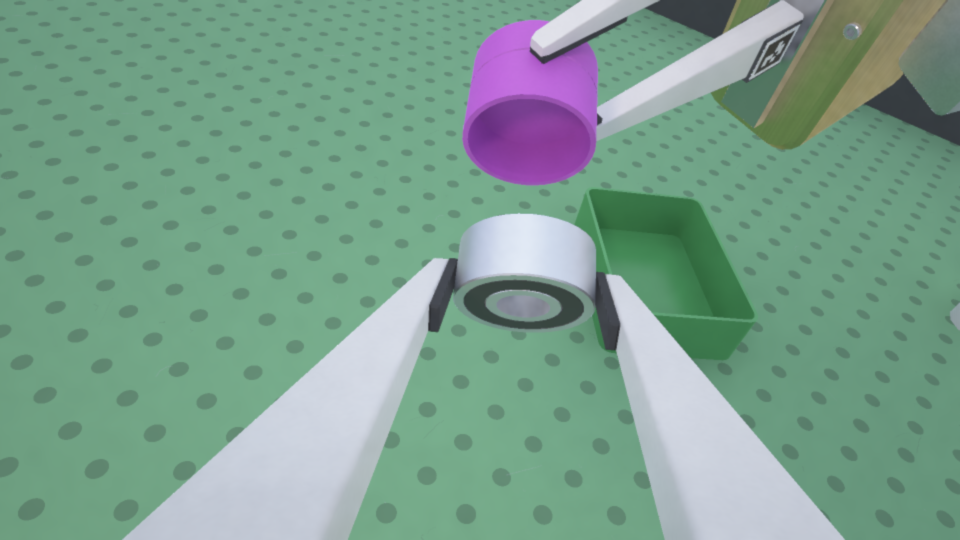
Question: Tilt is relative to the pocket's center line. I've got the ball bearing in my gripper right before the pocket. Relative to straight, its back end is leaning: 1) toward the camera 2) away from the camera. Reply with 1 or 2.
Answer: 2
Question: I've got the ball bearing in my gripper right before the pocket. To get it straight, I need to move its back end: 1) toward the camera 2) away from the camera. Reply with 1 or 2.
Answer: 1
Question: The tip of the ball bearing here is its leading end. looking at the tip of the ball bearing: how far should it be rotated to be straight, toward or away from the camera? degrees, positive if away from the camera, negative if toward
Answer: +2°
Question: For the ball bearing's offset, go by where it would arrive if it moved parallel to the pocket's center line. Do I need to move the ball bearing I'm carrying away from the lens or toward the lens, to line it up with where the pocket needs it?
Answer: I need to move it away from the lens.
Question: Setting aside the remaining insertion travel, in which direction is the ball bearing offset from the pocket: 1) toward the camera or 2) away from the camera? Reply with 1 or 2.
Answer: 1
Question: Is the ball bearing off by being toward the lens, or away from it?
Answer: Toward the lens, 1.5 mm.
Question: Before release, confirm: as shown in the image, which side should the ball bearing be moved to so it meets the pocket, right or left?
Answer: Left
